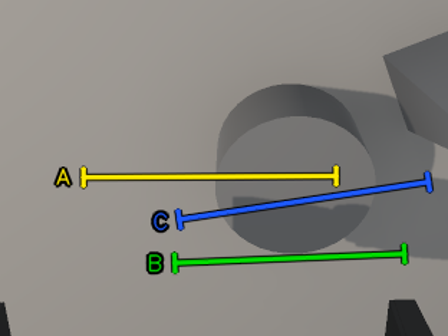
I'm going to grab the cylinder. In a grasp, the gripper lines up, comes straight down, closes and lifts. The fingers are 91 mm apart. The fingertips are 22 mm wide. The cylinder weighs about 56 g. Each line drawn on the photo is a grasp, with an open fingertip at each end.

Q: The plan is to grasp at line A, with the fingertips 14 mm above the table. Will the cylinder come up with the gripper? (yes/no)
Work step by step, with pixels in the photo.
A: Open fingertips: (83, 177) and (336, 176)
Way in: a finger hits the cylinder at (344, 168).
Answer: no
